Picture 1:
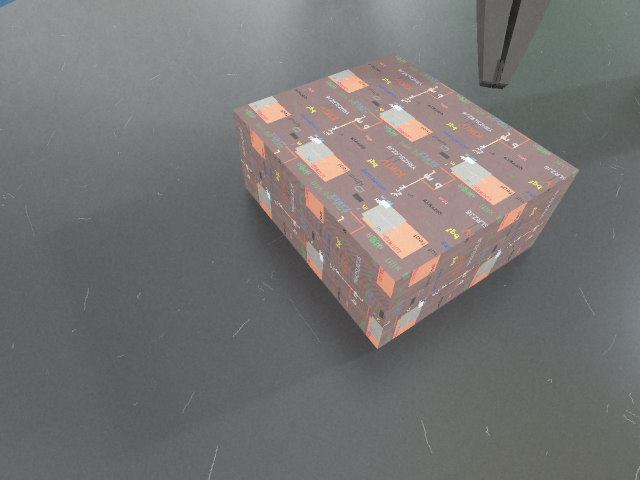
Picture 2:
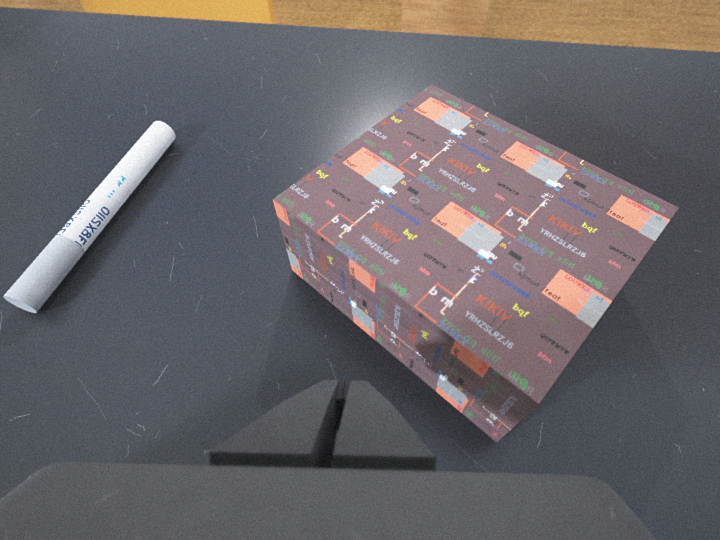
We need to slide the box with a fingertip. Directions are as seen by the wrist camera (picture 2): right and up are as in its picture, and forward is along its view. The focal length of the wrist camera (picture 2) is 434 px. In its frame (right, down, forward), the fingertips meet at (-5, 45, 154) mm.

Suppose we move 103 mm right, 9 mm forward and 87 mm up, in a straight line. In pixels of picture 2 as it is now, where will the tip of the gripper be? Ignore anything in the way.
(622, 157)

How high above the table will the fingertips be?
85 mm

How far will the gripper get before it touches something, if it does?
About 37 mm
